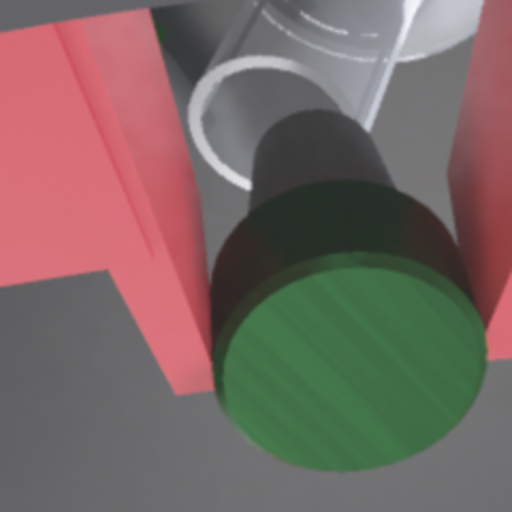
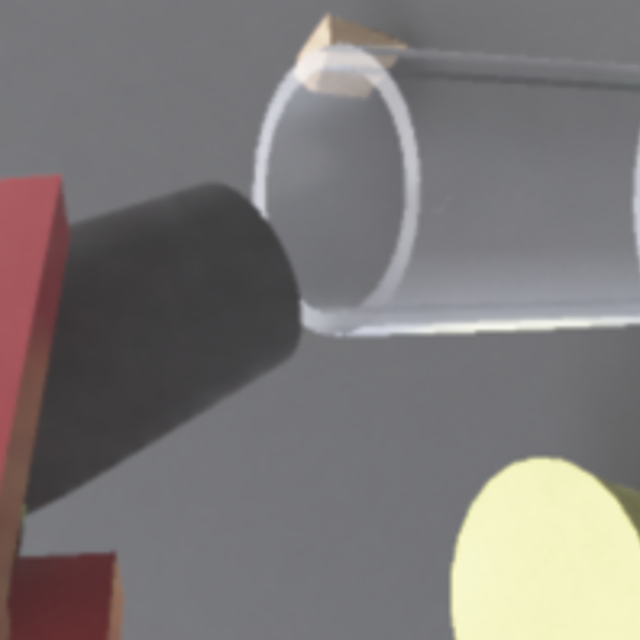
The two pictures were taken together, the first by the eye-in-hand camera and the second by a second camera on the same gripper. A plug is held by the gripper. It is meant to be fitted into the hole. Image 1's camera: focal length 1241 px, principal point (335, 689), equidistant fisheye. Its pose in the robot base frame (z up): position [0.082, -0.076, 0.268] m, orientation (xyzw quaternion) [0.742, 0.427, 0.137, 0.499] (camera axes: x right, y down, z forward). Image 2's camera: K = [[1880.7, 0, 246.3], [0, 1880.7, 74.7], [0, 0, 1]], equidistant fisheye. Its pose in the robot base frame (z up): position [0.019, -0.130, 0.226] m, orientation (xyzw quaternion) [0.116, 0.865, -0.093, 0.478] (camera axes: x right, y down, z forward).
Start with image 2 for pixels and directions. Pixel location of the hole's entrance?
(331, 189)
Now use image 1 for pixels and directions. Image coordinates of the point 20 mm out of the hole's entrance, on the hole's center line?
(228, 231)
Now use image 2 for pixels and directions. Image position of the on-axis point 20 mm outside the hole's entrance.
(94, 184)
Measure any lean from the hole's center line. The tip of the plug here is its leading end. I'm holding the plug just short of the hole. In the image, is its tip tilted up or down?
Up
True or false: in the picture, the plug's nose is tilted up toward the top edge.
True
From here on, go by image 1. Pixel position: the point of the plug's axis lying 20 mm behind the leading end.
(330, 251)
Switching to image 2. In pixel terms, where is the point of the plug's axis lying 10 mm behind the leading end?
(129, 324)
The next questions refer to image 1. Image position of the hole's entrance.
(274, 130)
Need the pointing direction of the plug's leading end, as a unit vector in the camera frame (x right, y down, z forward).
[-0.09, -0.78, 0.61]
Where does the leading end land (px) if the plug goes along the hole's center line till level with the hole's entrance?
(328, 132)
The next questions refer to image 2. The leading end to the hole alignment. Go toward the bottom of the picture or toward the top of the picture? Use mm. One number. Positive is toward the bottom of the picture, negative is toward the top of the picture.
-6.4
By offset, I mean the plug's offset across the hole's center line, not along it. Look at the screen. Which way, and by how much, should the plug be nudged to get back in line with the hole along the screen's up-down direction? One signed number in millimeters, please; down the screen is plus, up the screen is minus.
-6.4 mm
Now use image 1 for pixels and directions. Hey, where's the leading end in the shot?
(315, 164)
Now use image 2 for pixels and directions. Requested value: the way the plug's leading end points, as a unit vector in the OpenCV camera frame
[0.79, -0.30, 0.54]
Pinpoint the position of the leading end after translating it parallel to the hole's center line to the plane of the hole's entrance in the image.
(314, 274)
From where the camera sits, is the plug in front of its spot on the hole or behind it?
behind
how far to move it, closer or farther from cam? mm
closer, 2.3 mm
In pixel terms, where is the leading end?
(239, 275)
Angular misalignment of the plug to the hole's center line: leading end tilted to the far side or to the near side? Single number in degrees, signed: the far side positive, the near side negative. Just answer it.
1
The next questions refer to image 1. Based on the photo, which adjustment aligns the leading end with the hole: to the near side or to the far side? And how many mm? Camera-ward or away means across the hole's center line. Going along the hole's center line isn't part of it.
2.9 mm to the far side
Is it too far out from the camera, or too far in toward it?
Too far in toward the camera, 2.9 mm.
